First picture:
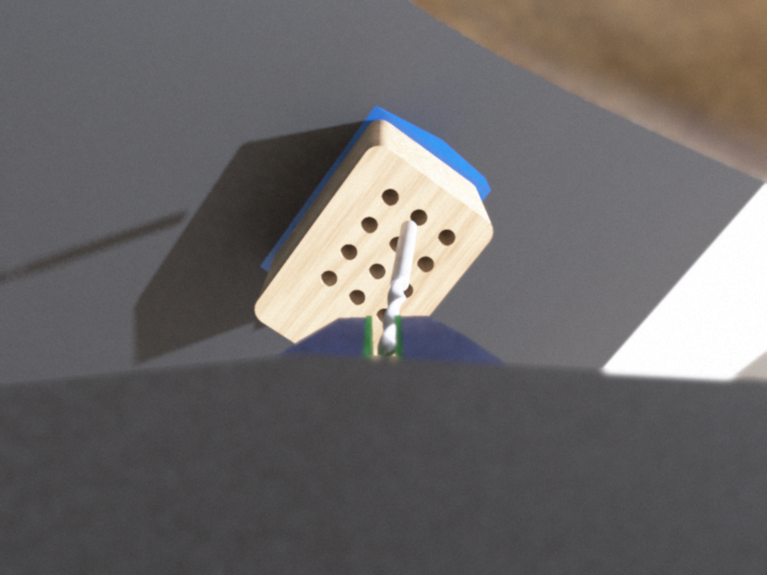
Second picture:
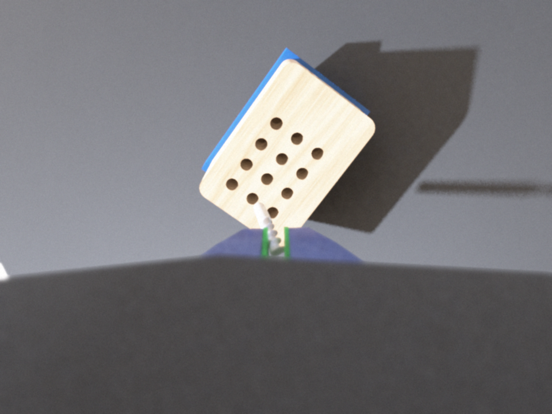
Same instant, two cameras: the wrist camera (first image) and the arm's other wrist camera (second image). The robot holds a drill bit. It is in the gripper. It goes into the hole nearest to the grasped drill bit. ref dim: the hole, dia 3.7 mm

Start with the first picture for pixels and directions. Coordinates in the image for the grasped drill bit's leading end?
(408, 227)

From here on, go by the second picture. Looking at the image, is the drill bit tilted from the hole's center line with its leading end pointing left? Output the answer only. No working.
Yes

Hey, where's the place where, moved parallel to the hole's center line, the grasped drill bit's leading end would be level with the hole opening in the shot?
(260, 200)

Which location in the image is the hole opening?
(252, 198)

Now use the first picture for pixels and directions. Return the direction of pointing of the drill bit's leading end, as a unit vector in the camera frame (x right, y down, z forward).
[0.10, -0.47, 0.88]

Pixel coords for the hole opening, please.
(418, 217)

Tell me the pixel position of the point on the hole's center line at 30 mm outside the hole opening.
(425, 266)

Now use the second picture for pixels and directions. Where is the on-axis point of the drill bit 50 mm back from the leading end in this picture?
(276, 246)

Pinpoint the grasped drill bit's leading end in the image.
(259, 207)

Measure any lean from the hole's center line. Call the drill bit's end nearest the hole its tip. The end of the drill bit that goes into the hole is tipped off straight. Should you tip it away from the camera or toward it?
toward

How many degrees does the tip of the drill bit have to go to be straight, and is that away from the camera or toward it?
8°, toward the camera

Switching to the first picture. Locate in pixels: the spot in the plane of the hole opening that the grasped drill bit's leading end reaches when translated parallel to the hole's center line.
(407, 215)

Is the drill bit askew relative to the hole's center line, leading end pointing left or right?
Right

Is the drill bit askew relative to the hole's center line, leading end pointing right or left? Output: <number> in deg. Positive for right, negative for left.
6

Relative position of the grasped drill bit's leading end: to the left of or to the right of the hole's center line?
Left
